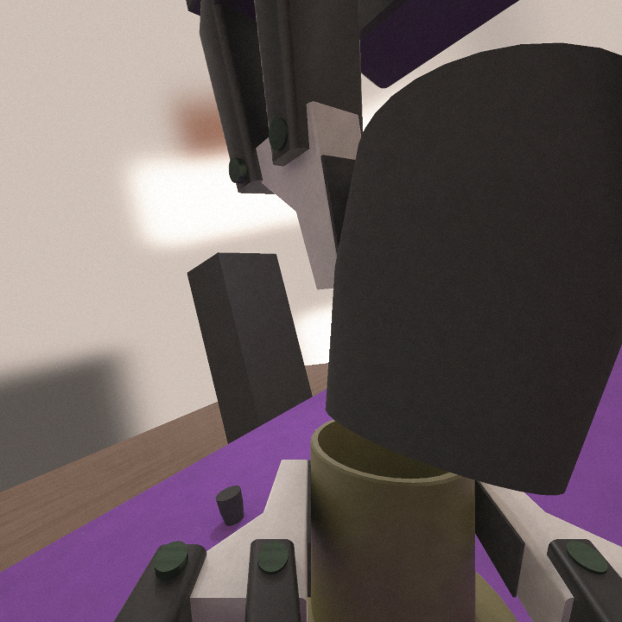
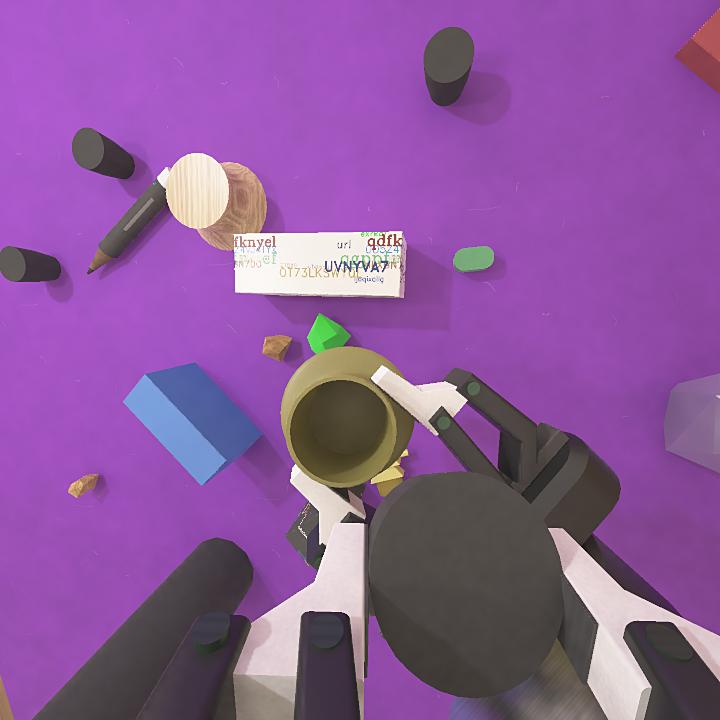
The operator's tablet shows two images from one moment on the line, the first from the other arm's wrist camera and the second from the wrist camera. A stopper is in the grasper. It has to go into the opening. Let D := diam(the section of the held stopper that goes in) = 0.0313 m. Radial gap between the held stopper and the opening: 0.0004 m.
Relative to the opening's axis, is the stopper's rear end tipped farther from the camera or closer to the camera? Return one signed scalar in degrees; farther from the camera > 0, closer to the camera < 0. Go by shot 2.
-15

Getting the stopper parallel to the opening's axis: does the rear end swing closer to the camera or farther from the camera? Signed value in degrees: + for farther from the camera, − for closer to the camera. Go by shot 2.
15

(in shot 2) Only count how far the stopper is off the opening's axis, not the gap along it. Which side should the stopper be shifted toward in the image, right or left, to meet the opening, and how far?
Left, 19.3 mm

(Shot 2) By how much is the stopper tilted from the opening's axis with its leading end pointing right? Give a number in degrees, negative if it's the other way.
-6

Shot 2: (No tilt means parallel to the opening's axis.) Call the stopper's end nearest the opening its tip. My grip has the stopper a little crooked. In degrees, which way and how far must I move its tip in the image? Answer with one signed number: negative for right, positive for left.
-6°

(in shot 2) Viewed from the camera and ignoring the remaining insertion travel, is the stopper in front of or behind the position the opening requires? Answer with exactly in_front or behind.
behind

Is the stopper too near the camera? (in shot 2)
No
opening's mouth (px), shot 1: [387, 439]
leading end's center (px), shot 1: [427, 436]
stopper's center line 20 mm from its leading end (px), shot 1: [457, 278]
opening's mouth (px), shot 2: [341, 431]
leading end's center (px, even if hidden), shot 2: [420, 532]
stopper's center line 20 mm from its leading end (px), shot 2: [441, 551]
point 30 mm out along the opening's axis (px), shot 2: [331, 456]
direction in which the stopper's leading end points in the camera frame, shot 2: [-0.06, 0.28, 0.96]
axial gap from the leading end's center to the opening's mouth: 14.2 mm
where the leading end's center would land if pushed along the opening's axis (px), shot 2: [412, 510]
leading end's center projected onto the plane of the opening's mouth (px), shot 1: [427, 556]
